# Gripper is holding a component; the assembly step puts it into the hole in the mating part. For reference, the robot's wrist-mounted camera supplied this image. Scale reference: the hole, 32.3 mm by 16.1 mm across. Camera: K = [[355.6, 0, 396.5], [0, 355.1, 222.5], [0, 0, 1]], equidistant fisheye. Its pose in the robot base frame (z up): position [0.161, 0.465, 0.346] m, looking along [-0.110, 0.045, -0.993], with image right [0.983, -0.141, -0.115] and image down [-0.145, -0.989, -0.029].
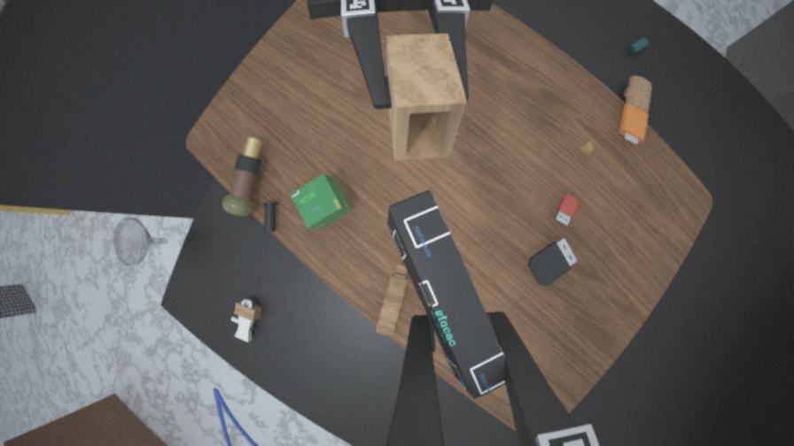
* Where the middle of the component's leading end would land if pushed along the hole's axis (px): [396, 137]
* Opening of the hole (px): [426, 134]

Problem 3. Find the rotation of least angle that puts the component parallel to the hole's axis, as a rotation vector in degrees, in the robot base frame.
[-10, -4, -16]
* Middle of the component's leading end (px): [405, 208]
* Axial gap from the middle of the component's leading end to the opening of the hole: 31.3 mm
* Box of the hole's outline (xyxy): [406, 111, 451, 155]
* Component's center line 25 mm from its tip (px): [433, 269]

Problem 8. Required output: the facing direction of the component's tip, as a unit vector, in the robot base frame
[-0.28, 0.96, -0.09]

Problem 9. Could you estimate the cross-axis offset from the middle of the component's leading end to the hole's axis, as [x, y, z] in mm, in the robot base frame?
[12.3, -0.5, -1.7]

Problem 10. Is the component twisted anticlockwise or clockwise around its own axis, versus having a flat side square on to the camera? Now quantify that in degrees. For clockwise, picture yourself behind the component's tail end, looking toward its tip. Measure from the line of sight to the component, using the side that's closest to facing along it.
9° clockwise
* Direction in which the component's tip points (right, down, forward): [-0.40, -0.90, 0.16]

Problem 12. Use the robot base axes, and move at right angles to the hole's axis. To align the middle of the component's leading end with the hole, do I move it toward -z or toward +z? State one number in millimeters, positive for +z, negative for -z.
-1.7
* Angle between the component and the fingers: 53°

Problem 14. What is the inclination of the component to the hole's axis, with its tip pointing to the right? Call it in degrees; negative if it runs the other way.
-17

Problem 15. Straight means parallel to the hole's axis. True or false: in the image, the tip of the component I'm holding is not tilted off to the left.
False

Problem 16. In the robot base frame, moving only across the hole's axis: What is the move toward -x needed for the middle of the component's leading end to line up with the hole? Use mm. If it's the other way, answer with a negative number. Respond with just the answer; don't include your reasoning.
-12.3

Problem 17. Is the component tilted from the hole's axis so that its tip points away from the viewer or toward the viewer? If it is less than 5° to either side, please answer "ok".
Toward

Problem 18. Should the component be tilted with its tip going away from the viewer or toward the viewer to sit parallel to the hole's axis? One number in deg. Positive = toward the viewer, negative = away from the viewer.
-10
